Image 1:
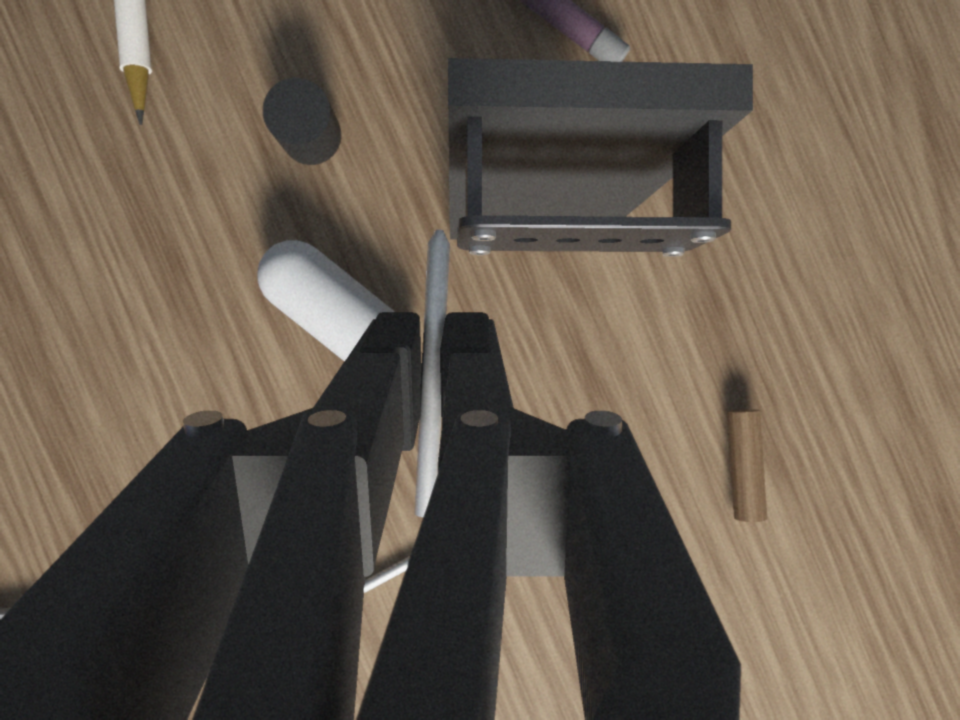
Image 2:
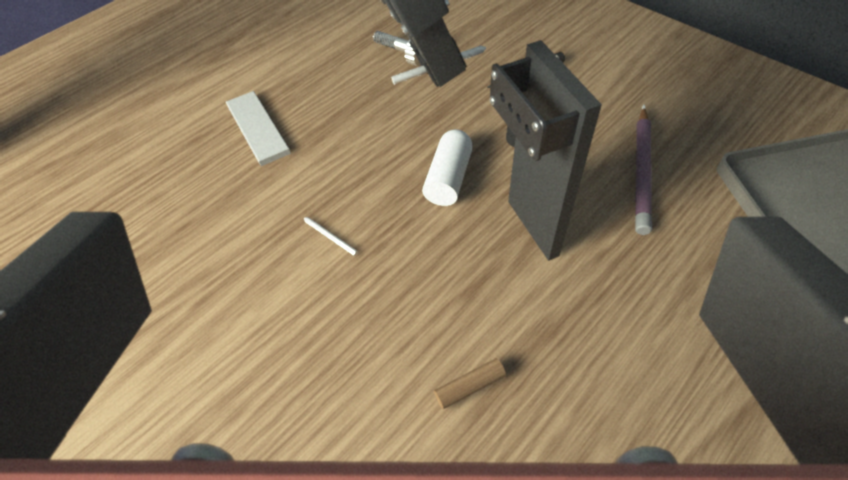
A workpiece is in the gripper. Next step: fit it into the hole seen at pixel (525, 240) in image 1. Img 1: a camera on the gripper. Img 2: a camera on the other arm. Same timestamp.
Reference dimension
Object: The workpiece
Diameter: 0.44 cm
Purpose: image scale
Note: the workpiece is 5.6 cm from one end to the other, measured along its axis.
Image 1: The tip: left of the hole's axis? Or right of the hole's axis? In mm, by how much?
left, 18 mm
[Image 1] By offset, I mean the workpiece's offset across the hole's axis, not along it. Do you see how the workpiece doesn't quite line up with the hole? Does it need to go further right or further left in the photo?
It needs to go further right.
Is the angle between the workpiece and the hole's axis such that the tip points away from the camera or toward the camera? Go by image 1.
toward
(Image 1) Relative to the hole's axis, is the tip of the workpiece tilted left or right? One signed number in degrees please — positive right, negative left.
3
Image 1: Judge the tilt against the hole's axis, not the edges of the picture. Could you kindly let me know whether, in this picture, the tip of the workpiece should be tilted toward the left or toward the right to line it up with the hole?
The tip should be tilted toward the left.
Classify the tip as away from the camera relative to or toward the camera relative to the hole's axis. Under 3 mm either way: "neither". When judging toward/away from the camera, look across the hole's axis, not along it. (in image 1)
toward
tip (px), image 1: [439, 230]
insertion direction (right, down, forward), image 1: [0.00, -1.00, 0.00]
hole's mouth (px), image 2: [502, 97]
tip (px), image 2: [485, 47]
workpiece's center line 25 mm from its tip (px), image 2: [444, 62]
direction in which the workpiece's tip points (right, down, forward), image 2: [0.93, -0.36, 0.09]
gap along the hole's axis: 2 mm
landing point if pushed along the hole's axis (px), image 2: [489, 46]
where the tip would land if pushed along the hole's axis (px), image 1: [439, 218]
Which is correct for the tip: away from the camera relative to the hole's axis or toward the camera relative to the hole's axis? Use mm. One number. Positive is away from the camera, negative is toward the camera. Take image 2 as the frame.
0
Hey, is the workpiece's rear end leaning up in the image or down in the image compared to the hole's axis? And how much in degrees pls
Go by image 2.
down, 2 deg
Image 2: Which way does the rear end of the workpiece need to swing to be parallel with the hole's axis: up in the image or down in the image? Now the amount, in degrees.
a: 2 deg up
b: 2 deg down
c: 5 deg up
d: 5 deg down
a
